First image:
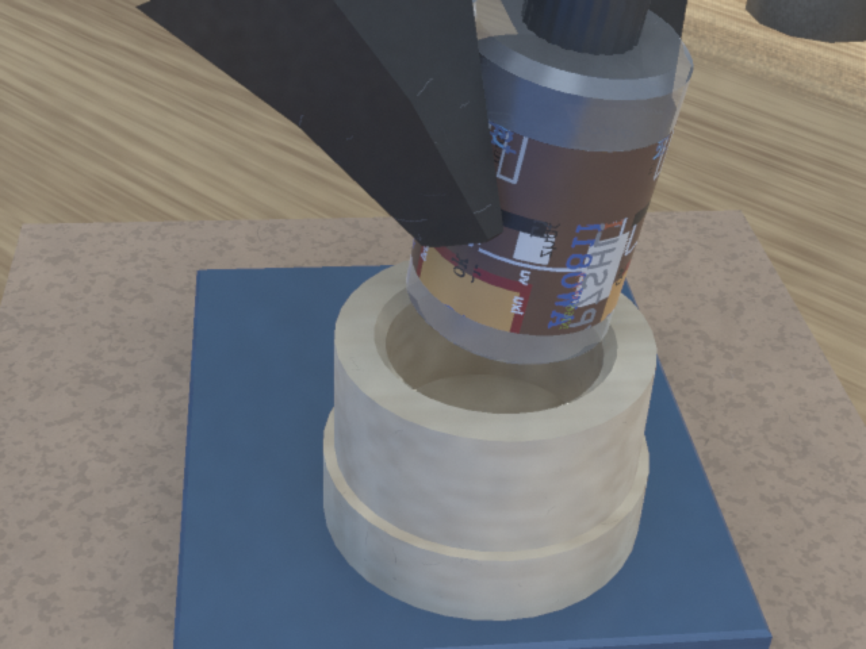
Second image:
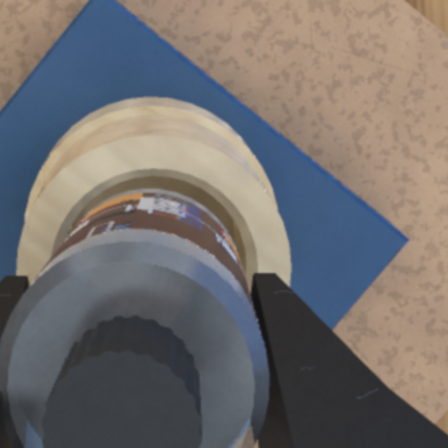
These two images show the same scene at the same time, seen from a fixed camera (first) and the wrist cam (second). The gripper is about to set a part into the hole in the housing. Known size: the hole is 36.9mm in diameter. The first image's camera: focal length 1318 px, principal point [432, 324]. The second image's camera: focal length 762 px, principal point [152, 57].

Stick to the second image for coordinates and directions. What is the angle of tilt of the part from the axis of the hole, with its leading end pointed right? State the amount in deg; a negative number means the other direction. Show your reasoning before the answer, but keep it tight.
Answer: Leading end at [150, 278]
50 mm back along its center line: [130, 385]
If it were straight, that would be at [156, 434]
The difference has a component of 24.1 px left
At about 8.2 px/mm, that's 24.1 / 8.2 = 2.9 mm
Its back end leans asin(2.9 / 50) = 3° that way, so its leading end points right
Answer: +3
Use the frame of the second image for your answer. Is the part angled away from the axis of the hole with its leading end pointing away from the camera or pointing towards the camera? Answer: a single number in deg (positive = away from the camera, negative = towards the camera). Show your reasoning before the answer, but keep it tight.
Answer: If it were straight, the part would be seen about 21° from end-on
It's seen about 15° from end-on
Its back end leans 21 - 15 = 6° towards the camera, so its leading end points away from the camera
Answer: +6
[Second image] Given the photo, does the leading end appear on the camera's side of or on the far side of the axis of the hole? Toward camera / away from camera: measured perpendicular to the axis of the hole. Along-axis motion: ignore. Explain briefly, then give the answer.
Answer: The second image: leading end at [150, 278], hole at [154, 270]
The first image: leading end at [506, 304], hole at [495, 335]
Let g be the gap along the axis, d the offset away from the second image's camera, and s the offset to the right in the second image
s ≈ -0.8 mm
In the second image it looks 1.3 mm out along the axis: 0.36 g + 0.93 d + 0.01 s = 1.3
In the first image it looks 5.3 mm out along the axis: 0.81 g + 0.35 d - 0.47 s = 5.3
Solving: g = 6.6 mm, d = -1.1 mm
Answer: Camera's side
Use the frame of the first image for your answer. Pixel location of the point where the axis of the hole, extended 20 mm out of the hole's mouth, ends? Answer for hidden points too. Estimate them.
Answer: [504, 234]
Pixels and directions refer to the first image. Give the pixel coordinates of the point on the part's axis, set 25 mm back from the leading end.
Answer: [540, 176]
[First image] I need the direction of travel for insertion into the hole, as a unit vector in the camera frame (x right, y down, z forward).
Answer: [-0.04, 0.81, 0.58]
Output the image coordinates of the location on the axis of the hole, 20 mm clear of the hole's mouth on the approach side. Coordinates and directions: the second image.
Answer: [156, 314]
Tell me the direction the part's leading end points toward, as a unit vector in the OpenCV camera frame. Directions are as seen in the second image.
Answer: [0.05, 0.03, 1.00]
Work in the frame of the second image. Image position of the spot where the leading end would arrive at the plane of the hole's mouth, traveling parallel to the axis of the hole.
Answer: [150, 265]
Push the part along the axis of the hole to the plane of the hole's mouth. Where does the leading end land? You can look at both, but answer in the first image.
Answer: [503, 336]
